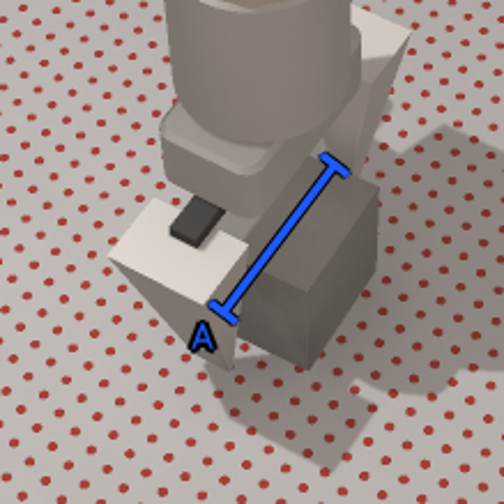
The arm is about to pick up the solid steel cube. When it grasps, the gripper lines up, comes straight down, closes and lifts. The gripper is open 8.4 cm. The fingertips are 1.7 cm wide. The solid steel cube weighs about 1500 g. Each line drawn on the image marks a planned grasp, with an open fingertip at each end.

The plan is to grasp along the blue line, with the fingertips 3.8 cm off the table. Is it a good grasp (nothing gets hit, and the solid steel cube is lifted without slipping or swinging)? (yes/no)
yes
